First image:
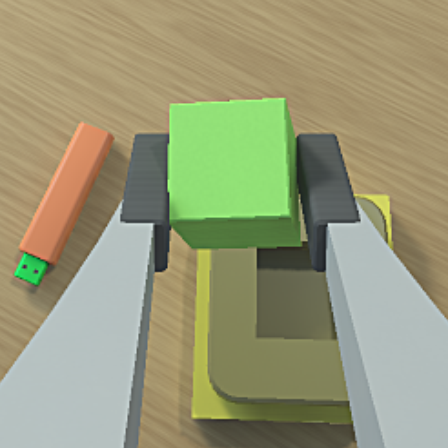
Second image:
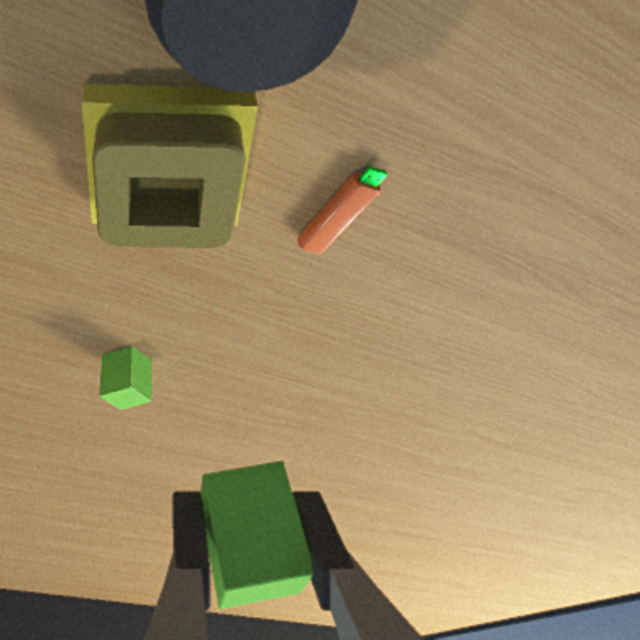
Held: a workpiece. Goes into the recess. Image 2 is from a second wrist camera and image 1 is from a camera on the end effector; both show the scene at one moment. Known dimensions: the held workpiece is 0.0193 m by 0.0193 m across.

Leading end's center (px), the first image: (245, 193)
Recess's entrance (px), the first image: (303, 288)
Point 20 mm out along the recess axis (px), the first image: (310, 276)
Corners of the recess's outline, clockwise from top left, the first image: (256, 239), (347, 242), (352, 340), (256, 337)
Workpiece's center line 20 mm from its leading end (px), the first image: (230, 163)
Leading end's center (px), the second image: (239, 480)
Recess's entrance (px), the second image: (165, 203)
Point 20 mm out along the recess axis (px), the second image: (165, 251)
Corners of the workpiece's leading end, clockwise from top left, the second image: (202, 473), (283, 459), (273, 487), (199, 500)
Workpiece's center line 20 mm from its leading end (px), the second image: (261, 576)
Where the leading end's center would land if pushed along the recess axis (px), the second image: (217, 211)
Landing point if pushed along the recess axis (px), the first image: (235, 272)
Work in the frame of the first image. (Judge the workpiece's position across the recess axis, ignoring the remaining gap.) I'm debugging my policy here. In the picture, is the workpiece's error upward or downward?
Upward
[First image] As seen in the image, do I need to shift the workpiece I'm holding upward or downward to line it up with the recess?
downward
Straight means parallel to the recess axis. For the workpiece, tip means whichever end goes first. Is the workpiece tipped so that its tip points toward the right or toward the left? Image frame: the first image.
Its tip points toward the right.
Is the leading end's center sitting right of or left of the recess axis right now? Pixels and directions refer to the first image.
Left
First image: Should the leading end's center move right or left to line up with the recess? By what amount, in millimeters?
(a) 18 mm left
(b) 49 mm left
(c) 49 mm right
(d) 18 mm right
d
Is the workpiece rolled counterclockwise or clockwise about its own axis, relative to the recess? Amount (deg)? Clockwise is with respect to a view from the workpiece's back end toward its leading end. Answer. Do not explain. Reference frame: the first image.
Counterclockwise, 2 deg
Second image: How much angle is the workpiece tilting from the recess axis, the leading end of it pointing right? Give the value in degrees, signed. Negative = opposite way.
-9
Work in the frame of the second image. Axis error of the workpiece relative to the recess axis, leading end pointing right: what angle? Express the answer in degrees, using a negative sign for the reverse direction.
-9
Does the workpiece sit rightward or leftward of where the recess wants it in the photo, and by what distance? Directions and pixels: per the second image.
Rightward, 18 mm
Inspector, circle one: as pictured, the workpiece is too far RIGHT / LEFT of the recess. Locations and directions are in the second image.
Right
